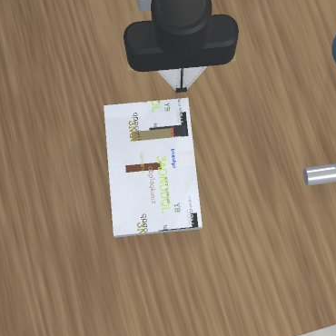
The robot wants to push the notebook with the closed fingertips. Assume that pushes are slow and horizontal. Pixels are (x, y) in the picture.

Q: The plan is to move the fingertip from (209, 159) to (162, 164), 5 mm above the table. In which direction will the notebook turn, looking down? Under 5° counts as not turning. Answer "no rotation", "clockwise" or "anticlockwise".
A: no rotation
